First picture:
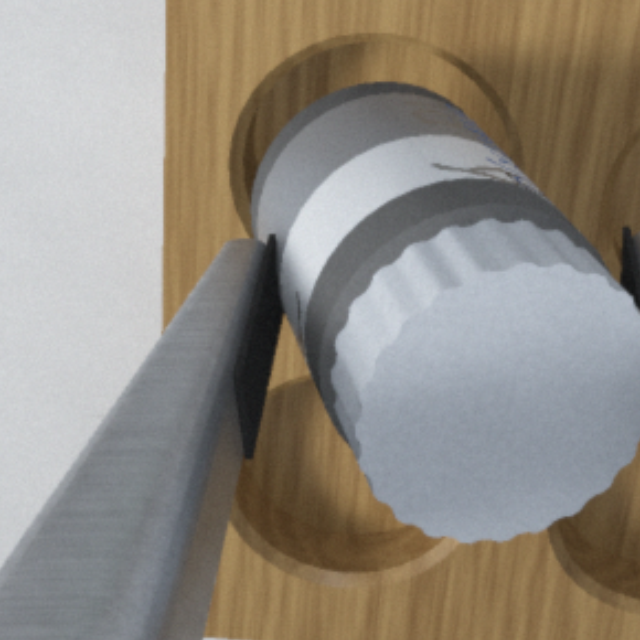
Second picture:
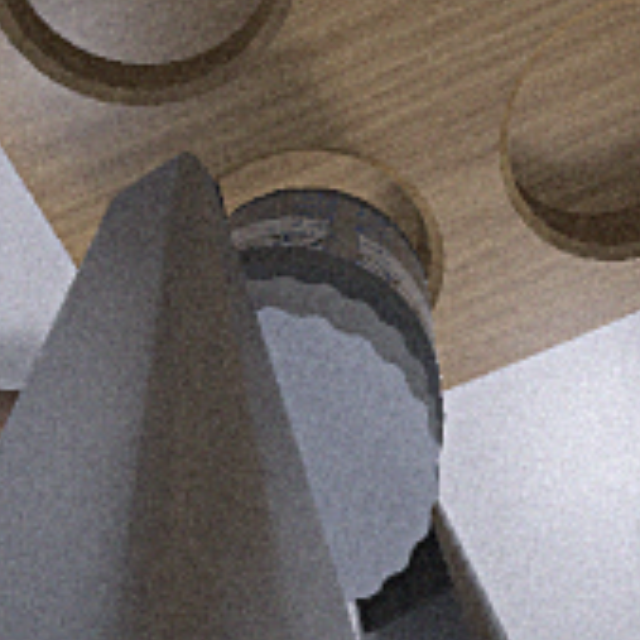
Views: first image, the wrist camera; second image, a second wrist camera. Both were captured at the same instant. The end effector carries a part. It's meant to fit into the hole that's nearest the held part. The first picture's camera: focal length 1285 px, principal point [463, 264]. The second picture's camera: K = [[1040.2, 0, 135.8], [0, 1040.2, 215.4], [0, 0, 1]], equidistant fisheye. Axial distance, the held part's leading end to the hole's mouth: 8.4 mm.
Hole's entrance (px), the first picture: [377, 177]
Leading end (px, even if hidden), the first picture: [373, 197]
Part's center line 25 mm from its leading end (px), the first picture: [418, 265]
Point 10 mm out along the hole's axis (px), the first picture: [372, 201]
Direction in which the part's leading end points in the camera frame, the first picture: [-0.31, -0.42, 0.85]
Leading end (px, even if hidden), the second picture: [308, 302]
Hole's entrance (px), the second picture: [305, 275]
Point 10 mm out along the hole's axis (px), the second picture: [309, 307]
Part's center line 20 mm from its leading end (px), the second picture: [298, 342]
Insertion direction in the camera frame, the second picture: [0.06, -0.47, 0.88]
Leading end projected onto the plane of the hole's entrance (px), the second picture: [304, 275]
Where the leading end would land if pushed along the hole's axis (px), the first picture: [376, 177]

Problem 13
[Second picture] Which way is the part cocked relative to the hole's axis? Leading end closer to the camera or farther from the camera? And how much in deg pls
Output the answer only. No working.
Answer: 17.3° farther

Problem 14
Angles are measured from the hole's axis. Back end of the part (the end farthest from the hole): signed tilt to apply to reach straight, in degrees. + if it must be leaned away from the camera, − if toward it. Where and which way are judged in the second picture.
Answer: 17.3°
